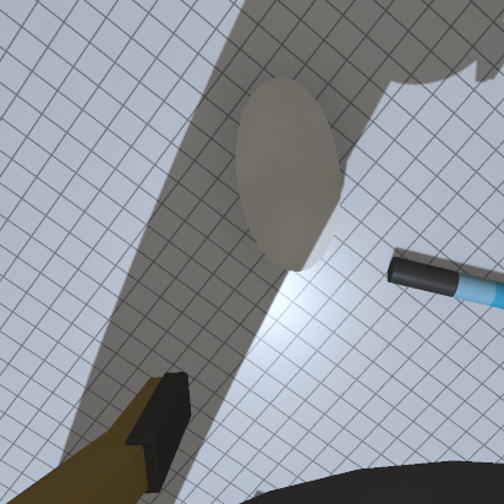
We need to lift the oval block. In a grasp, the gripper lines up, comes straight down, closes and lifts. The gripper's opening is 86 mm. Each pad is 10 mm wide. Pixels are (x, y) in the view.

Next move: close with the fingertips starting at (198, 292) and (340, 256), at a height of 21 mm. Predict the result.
A finger catches its edge, and pushes it aside.
